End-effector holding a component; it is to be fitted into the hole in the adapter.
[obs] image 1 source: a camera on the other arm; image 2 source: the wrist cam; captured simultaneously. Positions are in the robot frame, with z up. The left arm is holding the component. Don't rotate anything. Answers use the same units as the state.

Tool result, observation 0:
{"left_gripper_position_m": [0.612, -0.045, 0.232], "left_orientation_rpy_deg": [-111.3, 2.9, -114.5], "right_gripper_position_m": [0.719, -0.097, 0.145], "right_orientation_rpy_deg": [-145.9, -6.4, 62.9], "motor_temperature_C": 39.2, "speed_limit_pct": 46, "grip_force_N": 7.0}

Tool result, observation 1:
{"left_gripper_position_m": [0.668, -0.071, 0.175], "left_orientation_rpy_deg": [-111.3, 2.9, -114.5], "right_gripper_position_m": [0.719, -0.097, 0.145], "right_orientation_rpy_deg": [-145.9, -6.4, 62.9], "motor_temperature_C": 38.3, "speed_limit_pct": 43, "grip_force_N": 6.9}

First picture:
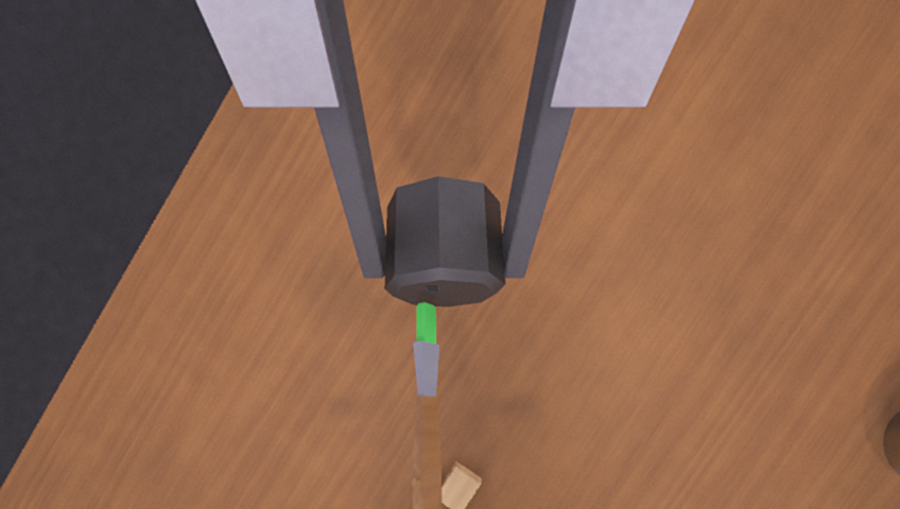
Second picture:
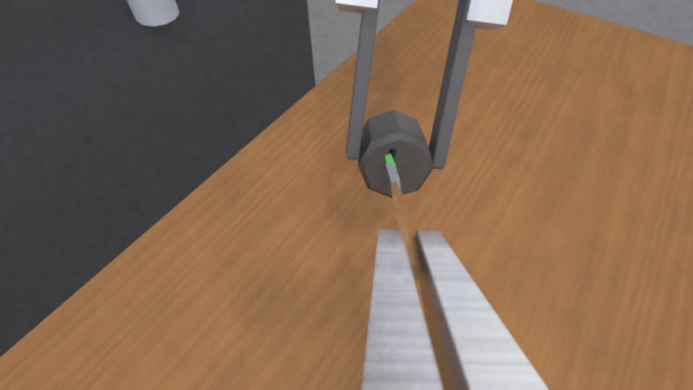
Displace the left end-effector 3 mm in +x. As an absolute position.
[0.671, -0.071, 0.175]
